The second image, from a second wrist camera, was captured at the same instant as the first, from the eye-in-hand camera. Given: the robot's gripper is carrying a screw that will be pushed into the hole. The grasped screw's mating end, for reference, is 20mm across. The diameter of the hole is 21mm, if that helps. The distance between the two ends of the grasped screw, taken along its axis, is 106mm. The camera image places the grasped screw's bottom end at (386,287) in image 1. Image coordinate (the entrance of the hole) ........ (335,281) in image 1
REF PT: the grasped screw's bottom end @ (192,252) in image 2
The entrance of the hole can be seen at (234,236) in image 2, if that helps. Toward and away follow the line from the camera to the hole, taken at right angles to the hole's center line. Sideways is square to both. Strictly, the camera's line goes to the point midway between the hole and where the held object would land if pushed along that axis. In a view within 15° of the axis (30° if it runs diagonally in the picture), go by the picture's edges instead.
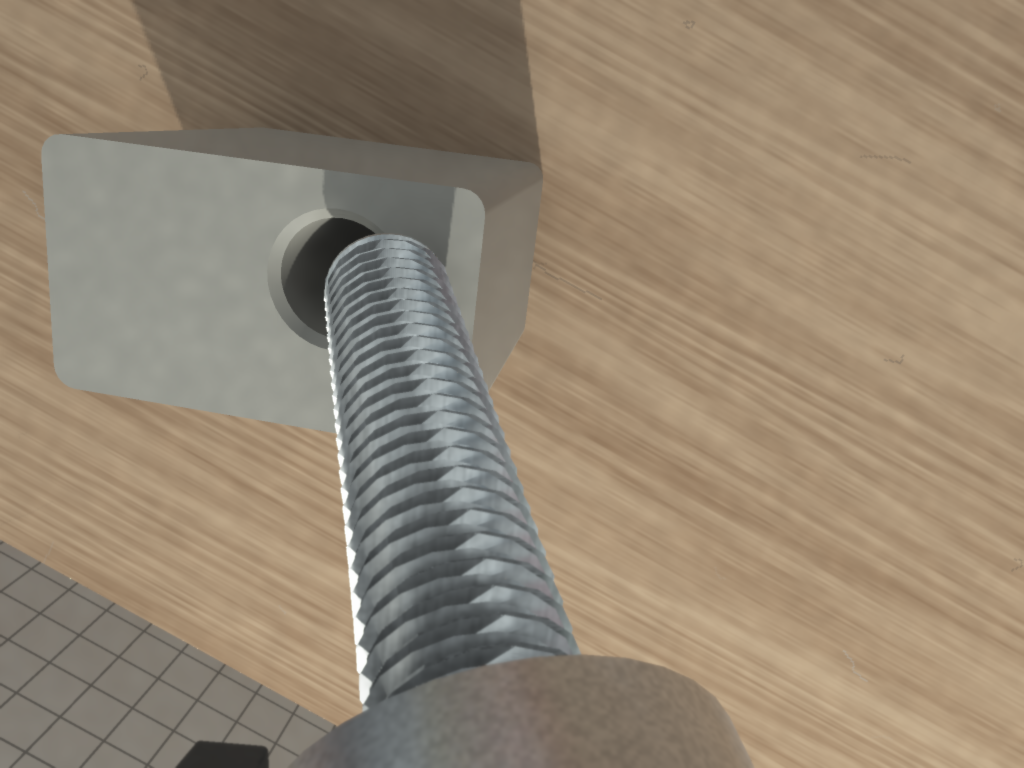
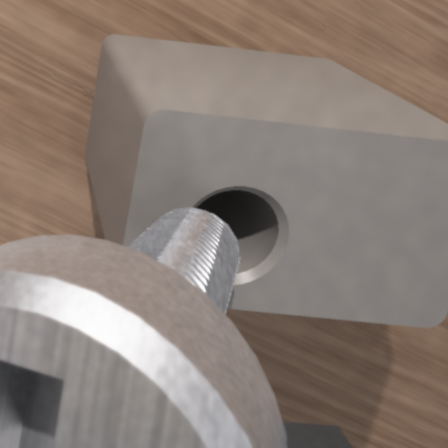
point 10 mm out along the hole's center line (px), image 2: (248,260)
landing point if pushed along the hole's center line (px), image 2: (186,239)
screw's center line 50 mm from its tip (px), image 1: (431,491)
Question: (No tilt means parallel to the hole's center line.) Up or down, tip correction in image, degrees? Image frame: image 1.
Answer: Down 25°
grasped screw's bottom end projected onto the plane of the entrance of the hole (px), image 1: (396,280)
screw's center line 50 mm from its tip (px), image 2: (149,320)
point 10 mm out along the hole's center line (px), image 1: (313,293)
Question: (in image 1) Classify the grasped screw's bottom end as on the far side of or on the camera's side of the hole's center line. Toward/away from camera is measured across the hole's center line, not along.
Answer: camera's side
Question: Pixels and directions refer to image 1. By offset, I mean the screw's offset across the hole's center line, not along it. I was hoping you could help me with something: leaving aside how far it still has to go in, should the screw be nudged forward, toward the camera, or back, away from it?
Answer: back
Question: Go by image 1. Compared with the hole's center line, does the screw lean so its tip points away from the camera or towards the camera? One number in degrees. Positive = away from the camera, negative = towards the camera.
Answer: 11
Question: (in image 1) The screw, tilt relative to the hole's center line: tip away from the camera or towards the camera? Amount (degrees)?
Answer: away, 11°
